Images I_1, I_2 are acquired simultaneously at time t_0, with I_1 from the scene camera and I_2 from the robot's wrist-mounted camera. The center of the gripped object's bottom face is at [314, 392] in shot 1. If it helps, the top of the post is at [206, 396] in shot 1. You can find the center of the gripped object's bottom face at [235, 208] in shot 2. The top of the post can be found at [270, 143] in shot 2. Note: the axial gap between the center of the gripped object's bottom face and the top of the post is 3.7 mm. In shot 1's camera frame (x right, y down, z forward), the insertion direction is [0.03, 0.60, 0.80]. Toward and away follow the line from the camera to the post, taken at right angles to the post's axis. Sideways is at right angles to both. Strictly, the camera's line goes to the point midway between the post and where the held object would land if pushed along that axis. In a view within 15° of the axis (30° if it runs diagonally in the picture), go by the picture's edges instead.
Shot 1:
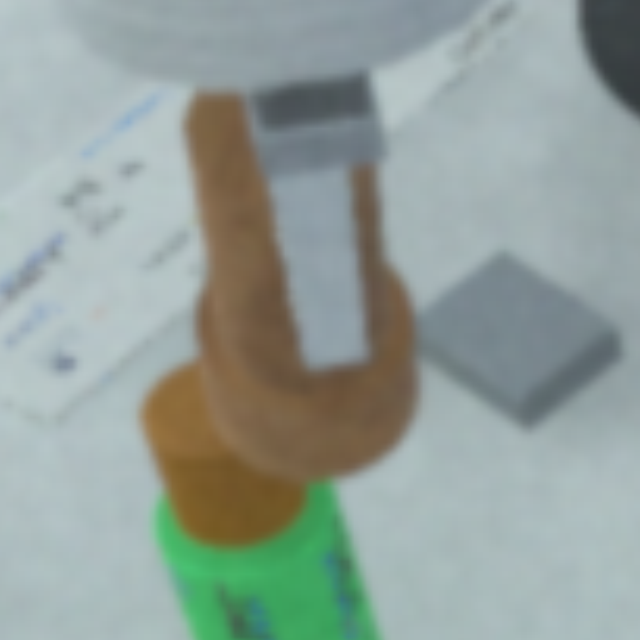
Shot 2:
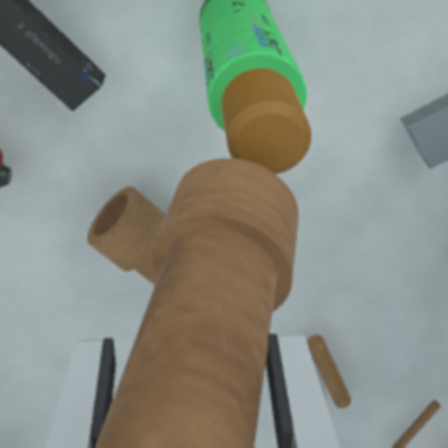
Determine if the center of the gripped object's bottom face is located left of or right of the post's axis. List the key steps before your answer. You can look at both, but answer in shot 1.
Leading end at [314, 392], post at [206, 396]
Gap along the axis ≈ 3.7 mm
Pushed straight on, it lands at [319, 411]
Its miss has a component of 103.6 px right
Scale that way ≈ 7.76 px/mm
Offset = 103.6 / 7.76 = 13.4 mm
=> right

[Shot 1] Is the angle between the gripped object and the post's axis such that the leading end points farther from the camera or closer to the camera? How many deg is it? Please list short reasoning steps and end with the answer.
If it were straight, the gripped object would be seen about 45° from end-on
It's seen about 31° from end-on
Its tail end leans 45 - 31 = 14° closer to the camera, so its leading end points farther from the camera
=> 14° farther

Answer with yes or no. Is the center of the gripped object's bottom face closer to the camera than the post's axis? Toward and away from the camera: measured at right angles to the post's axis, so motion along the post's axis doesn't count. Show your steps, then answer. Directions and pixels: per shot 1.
Shot 1: leading end at [314, 392], post at [206, 396]
Shot 2: leading end at [235, 208], post at [270, 143]
Let g be the gap along the axis, d the offset away from shot 1's camera, and s the offset to the right in shot 1
s ≈ 13.3 mm
In shot 1 it looks -3.4 mm out along the axis: 0.71 g + 0.7 d - 0.01 s = -3.4
In shot 2 it looks -11.1 mm across the axis (right is positive): 0.98 d - 0.22 s = -11.1
Solving: g = 3.6 mm, d = -8.3 mm
=> yes

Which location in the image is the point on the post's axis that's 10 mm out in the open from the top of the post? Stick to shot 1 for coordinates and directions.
[188, 343]

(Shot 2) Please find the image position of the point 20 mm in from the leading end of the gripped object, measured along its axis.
[218, 280]

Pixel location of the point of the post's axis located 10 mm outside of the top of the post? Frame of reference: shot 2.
[277, 169]

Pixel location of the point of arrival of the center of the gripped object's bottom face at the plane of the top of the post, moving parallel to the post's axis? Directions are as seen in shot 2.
[234, 198]

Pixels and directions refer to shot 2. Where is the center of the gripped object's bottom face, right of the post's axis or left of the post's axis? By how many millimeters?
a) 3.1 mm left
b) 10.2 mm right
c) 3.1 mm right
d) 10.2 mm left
d

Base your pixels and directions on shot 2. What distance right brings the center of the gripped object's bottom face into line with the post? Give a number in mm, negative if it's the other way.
10.2
